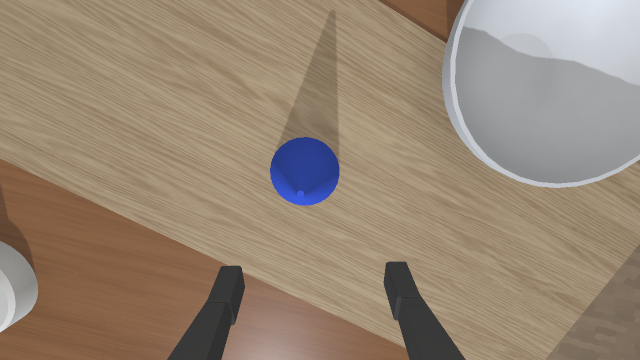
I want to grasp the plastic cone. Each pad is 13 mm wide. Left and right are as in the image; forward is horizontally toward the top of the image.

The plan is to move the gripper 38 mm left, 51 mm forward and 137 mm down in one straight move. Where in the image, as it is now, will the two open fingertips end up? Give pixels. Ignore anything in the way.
(236, 149) and (311, 147)

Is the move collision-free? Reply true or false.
false

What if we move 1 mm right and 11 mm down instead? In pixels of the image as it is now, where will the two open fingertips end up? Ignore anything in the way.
(249, 266) and (380, 262)

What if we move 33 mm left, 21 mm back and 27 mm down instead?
(202, 284) and (318, 281)

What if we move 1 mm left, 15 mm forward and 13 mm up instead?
(231, 261) and (390, 257)

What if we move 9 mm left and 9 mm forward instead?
(224, 260) and (367, 257)

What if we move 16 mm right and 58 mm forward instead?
(272, 162) and (424, 159)

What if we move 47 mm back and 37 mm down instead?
(261, 310) and (367, 307)
